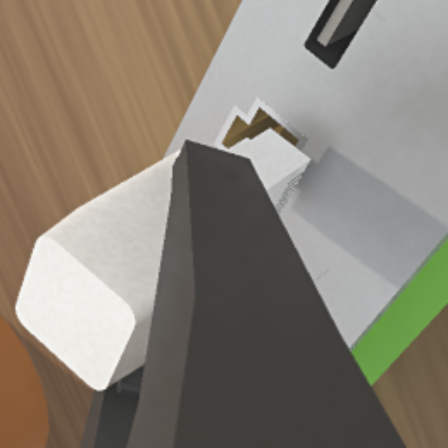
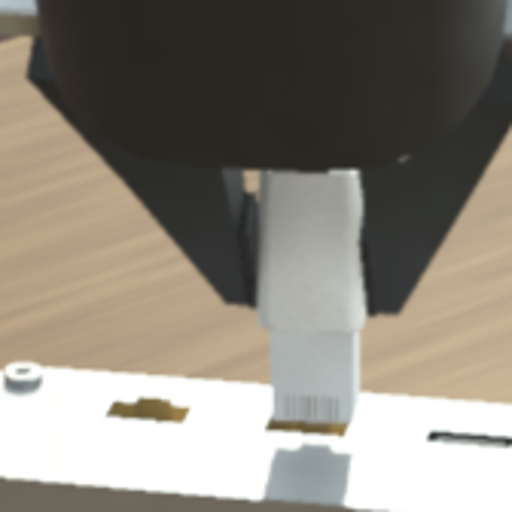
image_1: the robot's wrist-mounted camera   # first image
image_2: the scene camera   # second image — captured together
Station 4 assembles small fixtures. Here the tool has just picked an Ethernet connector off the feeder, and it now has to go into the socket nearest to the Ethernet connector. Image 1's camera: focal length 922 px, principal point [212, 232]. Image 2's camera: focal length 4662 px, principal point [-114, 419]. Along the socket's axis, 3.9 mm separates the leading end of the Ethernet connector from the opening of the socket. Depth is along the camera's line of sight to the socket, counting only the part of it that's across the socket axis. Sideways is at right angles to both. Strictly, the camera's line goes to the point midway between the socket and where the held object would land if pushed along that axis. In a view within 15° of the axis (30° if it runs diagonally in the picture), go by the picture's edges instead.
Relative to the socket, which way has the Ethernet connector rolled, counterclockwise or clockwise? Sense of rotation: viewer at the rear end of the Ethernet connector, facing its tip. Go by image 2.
Counterclockwise
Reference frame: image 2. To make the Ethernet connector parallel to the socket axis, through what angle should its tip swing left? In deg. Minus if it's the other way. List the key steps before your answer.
Tip at [315, 412]
30 mm back along its center line: [314, 213]
If it were straight, that would be at [317, 213]
The difference has a component of 2.9 px left
At about 7.28 px/mm, that's 2.9 / 7.28 = 0.4 mm
Its rear end leans asin(0.4 / 30) = 1° that way, so its tip points right
Answer: 1
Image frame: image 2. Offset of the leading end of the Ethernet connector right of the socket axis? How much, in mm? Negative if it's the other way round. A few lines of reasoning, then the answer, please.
Tip at [315, 412], socket at [307, 425]
Gap along the axis ≈ 3.9 mm
Pushed straight in, it lands at [314, 438]
Its miss has a component of 7.3 px right
Scale that way ≈ 7.1 px/mm
Offset = 7.3 / 7.1 = 1.0 mm
Answer: 1.0
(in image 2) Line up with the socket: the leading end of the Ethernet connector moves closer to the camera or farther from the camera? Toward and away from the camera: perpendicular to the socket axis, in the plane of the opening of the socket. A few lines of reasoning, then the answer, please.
Image 2: tip at [315, 412], socket at [307, 425]
Image 1: tip at [273, 176], socket at [260, 155]
Let g be the gap along the axis, d the offset away from image 2's camera, and s the offset to the right in image 2
s ≈ 1.0 mm
In image 2 it looks 1.8 mm out along the axis: 0.91 g + 0.4 d = 1.8
In image 1 it looks 3.2 mm across the axis (down is positive): -0.85 d - 0.53 s = 3.2
Solving: g = 3.9 mm, d = -4.4 mm
Answer: Farther
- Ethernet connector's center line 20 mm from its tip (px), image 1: [182, 239]
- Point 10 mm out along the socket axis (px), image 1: [218, 181]
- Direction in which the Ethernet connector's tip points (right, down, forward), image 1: [0.57, -0.40, 0.72]
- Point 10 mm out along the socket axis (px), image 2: [308, 360]
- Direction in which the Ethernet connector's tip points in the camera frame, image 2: [0.04, 0.91, 0.40]
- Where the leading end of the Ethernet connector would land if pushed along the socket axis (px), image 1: [288, 165]
